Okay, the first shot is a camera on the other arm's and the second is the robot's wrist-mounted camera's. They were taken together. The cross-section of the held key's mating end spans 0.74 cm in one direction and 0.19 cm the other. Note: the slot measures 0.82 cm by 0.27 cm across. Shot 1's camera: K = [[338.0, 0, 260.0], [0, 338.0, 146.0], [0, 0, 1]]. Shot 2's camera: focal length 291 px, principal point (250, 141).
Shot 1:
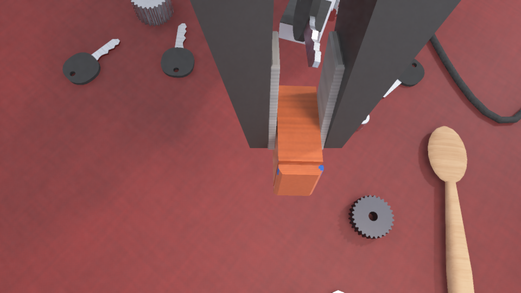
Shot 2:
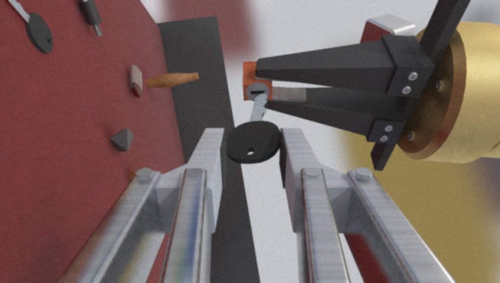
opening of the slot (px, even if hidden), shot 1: (292, 103)
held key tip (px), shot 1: (316, 64)
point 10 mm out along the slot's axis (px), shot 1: (291, 77)
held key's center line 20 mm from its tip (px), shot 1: (310, 28)
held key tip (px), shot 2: (263, 95)
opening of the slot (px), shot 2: (257, 92)
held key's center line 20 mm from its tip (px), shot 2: (257, 120)
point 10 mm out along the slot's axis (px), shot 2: (258, 103)
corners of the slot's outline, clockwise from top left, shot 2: (250, 90), (264, 90), (264, 94), (250, 94)
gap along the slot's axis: 13 mm
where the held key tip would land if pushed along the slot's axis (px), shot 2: (262, 81)
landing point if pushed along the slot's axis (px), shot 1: (319, 98)
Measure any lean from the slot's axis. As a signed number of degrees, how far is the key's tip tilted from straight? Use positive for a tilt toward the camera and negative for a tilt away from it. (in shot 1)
+9.6°
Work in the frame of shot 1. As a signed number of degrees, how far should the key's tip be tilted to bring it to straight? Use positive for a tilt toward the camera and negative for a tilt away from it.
-9.6°
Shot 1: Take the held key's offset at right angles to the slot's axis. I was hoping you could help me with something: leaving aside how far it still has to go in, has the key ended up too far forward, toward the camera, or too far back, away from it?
forward
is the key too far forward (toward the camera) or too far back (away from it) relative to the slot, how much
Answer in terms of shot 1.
too far forward, 1 mm
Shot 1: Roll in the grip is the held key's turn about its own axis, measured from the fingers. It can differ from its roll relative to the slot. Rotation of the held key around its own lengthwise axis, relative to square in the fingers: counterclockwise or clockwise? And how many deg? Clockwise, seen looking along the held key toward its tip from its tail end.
12.3° counterclockwise
